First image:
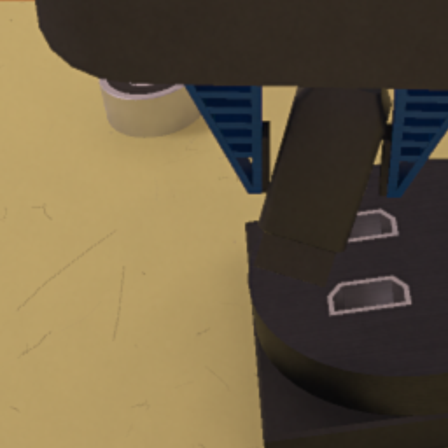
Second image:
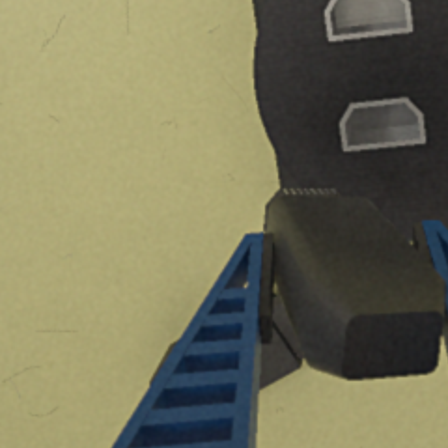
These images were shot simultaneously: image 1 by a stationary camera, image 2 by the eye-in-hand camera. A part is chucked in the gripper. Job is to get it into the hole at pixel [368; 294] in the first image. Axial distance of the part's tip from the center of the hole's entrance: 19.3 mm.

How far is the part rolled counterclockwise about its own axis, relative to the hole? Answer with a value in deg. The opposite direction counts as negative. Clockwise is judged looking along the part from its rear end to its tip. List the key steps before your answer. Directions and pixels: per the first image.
Across its tip, its midline runs from [256, 256] to [327, 277]
Matched to the hole, that would run from [256, 261] to [327, 271]
So it's rolled about 14° clockwise
=> -14
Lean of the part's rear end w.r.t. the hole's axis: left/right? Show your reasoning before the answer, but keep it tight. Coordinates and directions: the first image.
Tip at [292, 266]
30 mm back along its center line: [326, 155]
If it were straight, that would be at [274, 156]
The difference has a component of 51.5 px right
At about 4.83 px/mm, that's 51.5 / 4.83 = 10.7 mm
Its rear end leans asin(10.7 / 30) = 21° that way, so its tip points left
=> right
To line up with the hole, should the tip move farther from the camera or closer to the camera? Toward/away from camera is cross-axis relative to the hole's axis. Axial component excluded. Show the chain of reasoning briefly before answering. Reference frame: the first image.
The first image: tip at [292, 266], hole at [368, 294]
The second image: tip at [305, 208], hole at [381, 124]
Let g be the gap along the axis, d the offset away from the first image's camera, and s the offset to the right in the first image
s ≈ -16.0 mm
In the first image it looks 8.1 mm out along the axis: 0.76 g + 0.65 d + 0.02 s = 8.1
In the second image it looks 17.4 mm out along the axis: 0.3 g - 0.94 d - 0.17 s = 17.4
Solving: g = 19.2 mm, d = -9.5 mm
=> farther
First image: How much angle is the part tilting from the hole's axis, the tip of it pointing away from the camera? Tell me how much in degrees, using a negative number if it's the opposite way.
-1
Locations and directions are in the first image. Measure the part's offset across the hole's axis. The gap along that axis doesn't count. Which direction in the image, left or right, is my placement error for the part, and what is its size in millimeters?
Left, 16.0 mm
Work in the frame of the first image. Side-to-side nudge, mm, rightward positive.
16.0 mm
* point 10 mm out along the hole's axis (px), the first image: [364, 261]
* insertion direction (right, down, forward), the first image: [0.15, 0.74, 0.65]
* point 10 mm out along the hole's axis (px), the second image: [380, 138]
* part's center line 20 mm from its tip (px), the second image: [331, 249]
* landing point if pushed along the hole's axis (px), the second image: [316, 172]
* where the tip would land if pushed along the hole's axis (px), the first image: [302, 331]
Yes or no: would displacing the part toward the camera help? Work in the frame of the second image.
Yes
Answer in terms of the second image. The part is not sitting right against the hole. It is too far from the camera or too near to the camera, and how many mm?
Too far from the camera, by 14.1 mm.
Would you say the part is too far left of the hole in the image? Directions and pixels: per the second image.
Yes
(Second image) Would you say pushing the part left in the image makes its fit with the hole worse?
Yes
